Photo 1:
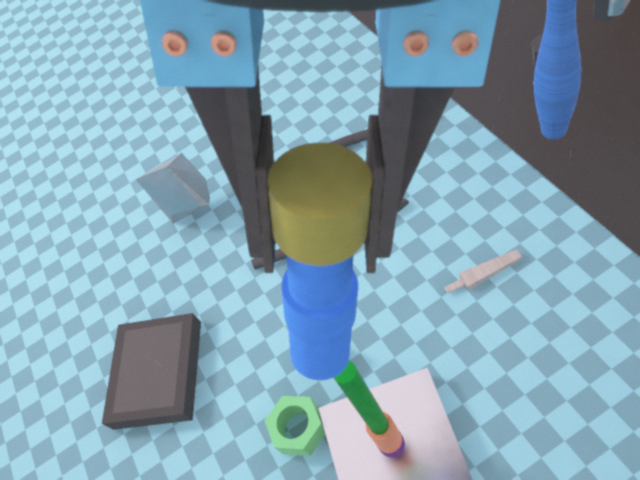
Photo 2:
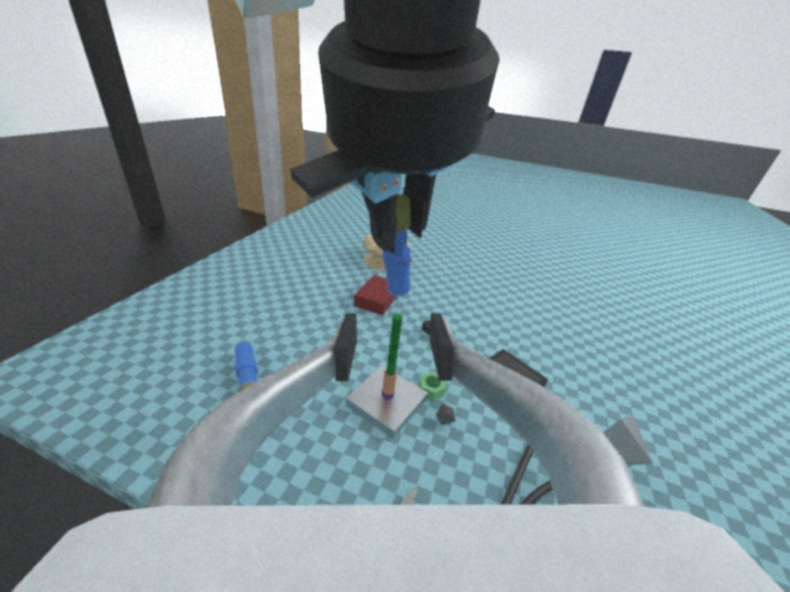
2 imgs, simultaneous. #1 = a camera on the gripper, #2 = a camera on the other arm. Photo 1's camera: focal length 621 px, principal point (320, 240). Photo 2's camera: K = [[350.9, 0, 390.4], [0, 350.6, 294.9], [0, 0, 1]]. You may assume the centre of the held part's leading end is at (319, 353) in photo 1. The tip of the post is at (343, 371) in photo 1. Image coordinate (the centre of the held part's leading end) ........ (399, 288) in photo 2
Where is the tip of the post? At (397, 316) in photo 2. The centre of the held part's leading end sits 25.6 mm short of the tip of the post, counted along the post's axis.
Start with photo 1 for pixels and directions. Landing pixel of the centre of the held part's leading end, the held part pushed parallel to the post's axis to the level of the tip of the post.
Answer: (339, 381)

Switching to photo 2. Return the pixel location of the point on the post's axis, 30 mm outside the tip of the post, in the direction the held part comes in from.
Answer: (401, 286)

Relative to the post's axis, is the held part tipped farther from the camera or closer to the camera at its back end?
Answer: closer

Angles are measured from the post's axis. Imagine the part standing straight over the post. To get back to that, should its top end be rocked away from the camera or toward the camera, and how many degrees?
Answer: Away from the camera, 14 degrees.

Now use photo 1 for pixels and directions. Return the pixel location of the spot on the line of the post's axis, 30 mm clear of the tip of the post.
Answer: (320, 336)

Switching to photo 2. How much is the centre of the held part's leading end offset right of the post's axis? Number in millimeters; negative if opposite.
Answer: -1.5

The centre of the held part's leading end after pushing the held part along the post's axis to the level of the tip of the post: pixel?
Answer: (396, 314)

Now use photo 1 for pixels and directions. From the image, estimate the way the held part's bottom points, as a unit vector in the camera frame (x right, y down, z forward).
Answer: [0.00, 0.61, 0.79]

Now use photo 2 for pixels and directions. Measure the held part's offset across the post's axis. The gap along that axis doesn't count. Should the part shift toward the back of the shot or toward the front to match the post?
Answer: Toward the front

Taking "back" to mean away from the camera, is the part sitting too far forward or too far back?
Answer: too far back

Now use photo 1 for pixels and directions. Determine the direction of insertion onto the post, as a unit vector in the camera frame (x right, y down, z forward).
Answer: [0.26, 0.53, 0.81]

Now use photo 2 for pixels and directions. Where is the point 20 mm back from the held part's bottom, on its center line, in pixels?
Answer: (397, 269)

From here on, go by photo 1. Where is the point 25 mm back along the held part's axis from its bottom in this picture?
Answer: (319, 310)

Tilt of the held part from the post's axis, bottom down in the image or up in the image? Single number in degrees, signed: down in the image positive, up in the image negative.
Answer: +5

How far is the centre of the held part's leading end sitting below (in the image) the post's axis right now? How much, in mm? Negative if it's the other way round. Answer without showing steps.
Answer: +3.6

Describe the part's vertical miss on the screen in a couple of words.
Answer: Too far down
